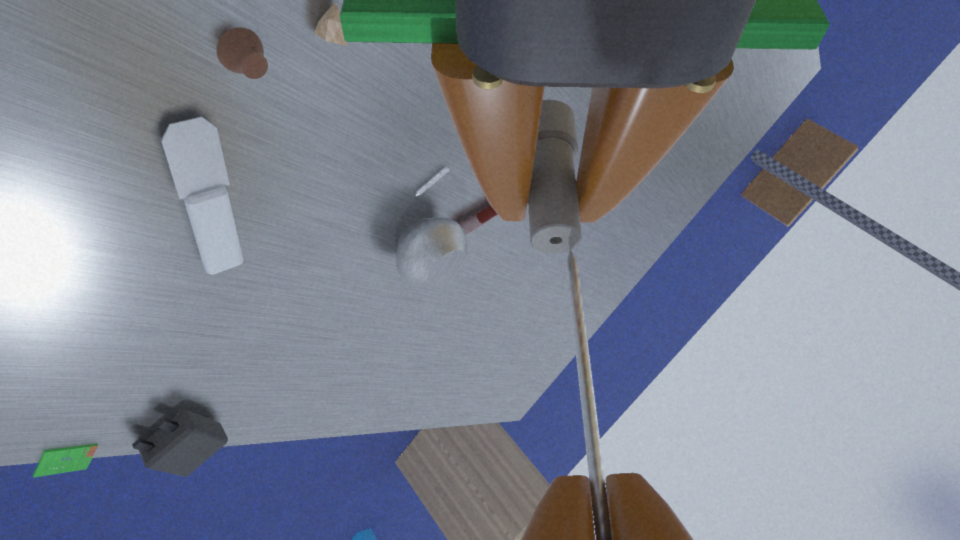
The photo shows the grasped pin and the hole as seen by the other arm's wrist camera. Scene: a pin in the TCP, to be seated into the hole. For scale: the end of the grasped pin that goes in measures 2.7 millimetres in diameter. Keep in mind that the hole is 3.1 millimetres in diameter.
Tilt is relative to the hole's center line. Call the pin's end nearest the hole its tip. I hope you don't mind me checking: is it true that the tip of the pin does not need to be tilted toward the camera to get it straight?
No
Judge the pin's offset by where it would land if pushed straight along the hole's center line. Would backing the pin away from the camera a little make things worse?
Yes
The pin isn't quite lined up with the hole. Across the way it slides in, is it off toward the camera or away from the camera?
away
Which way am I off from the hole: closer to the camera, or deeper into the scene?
Deeper into the scene.
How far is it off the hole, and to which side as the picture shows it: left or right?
3 mm to the right
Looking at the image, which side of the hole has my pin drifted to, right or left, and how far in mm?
Right, 3 mm
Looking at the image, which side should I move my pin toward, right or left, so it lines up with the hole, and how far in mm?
Left, 3 mm
